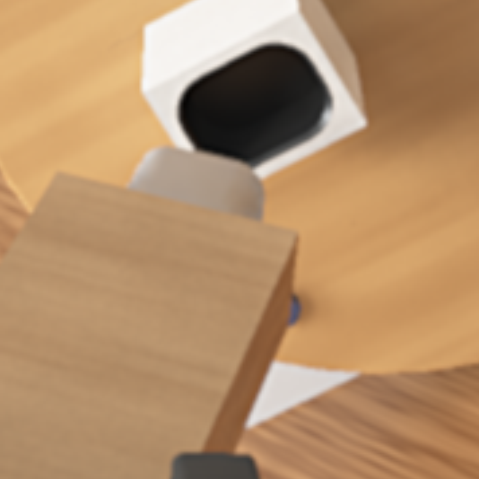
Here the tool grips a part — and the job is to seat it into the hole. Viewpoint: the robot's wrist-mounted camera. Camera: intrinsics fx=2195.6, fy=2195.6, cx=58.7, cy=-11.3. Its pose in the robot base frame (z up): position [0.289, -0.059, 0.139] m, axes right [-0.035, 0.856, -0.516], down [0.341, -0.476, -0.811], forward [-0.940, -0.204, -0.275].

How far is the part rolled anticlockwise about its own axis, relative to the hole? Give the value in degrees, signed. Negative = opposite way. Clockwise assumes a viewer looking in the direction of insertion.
-35
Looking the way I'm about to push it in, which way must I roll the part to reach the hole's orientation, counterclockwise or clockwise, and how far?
Counterclockwise, 35°.
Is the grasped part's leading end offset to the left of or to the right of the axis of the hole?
left
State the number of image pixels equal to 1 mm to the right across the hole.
9.4
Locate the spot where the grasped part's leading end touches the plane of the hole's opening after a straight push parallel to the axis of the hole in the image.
[203, 134]
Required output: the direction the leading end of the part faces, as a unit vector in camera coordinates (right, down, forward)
[0.35, -0.51, 0.79]
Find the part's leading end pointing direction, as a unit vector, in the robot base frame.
[-0.93, 0.38, 0.01]
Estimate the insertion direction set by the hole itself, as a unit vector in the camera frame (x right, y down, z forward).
[0.06, -0.35, 0.93]
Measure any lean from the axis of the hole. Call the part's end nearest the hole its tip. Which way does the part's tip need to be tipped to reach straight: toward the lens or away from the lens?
Away from the lens, by 11°.
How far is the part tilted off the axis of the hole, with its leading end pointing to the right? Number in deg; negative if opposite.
18
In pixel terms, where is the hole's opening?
[254, 108]
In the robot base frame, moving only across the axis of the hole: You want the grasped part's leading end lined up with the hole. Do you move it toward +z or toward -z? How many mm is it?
-z, 0.1 mm
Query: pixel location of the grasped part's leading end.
[203, 188]
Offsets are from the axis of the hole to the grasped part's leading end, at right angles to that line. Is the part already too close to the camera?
No
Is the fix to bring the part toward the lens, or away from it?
Toward the lens, 2.8 mm.
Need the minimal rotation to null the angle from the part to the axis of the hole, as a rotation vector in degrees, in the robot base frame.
[0, -1, 21]
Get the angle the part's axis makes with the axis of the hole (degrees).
21°
